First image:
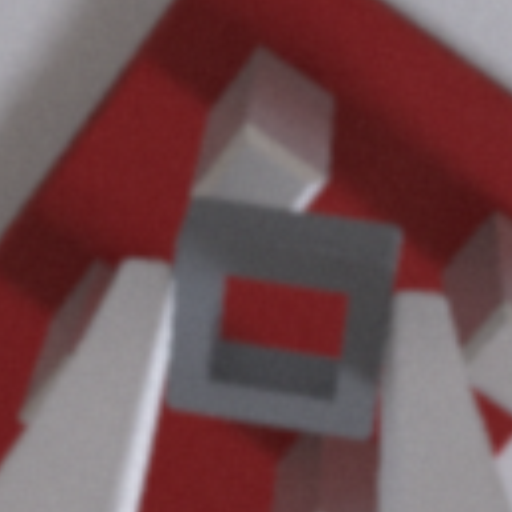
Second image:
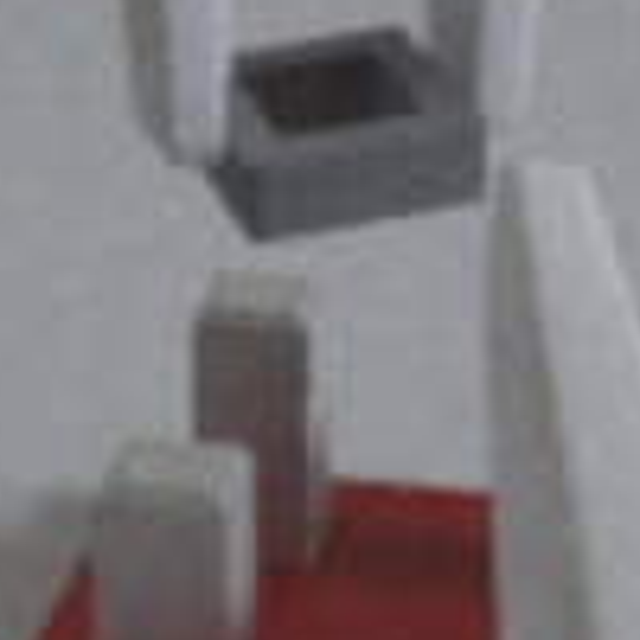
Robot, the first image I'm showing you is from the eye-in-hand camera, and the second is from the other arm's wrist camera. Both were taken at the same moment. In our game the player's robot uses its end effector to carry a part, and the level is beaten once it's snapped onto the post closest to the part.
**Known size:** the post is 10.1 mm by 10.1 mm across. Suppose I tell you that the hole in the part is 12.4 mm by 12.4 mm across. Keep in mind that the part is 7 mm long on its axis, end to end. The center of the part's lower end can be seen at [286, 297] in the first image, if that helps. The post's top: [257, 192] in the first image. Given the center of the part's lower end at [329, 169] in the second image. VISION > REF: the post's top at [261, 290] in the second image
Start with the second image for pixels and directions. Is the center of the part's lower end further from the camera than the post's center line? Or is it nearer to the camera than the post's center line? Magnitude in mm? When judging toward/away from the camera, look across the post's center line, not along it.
Nearer, 3.3 mm
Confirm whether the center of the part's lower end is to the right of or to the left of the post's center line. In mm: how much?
Right, 5.6 mm
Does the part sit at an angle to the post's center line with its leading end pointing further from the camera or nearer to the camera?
Further
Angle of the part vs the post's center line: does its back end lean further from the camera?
No
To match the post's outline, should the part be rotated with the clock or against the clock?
with
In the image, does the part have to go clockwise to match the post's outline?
Yes.
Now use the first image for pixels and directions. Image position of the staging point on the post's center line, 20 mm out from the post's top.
[243, 283]
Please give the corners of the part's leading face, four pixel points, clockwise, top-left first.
[191, 192], [402, 225], [377, 397], [178, 365]
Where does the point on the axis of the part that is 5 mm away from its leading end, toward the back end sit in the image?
[279, 326]
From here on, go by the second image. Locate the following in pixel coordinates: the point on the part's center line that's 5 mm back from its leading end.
[328, 115]
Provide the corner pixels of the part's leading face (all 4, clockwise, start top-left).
[176, 138], [400, 96], [490, 201], [252, 248]
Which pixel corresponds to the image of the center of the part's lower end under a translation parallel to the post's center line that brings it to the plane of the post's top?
[328, 306]
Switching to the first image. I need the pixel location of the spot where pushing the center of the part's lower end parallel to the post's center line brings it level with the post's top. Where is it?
[293, 241]
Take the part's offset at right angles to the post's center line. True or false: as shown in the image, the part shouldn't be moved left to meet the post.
False
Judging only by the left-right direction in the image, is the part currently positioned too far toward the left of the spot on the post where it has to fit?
No
